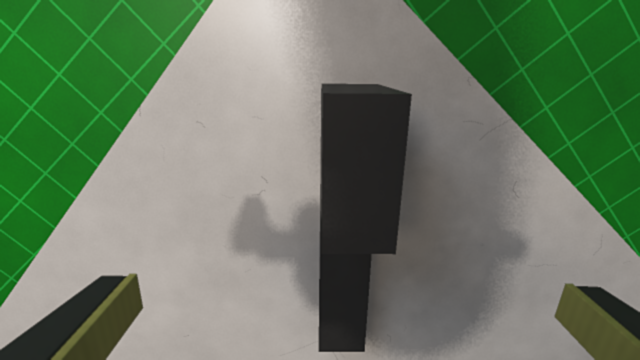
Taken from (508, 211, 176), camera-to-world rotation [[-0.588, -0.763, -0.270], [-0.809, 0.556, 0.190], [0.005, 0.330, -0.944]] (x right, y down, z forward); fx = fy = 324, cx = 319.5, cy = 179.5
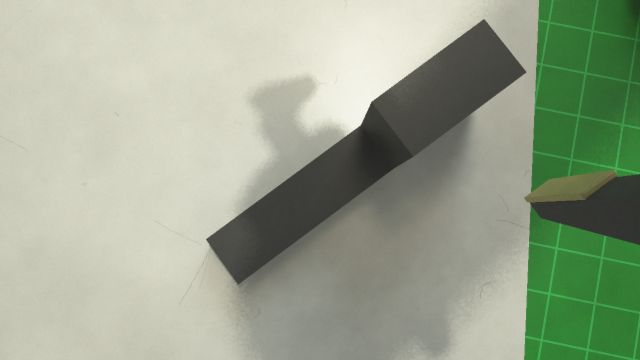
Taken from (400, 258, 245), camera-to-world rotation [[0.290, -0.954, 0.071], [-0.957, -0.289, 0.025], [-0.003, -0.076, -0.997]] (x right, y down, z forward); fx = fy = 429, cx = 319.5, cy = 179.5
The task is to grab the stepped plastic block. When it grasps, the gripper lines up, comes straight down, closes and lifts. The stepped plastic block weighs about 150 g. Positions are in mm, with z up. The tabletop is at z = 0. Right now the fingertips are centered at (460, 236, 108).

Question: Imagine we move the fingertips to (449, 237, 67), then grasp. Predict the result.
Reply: The fingers miss it, and close on air.

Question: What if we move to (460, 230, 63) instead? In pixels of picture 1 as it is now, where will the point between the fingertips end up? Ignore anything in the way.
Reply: (352, 207)

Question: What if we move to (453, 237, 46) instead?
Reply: (344, 211)
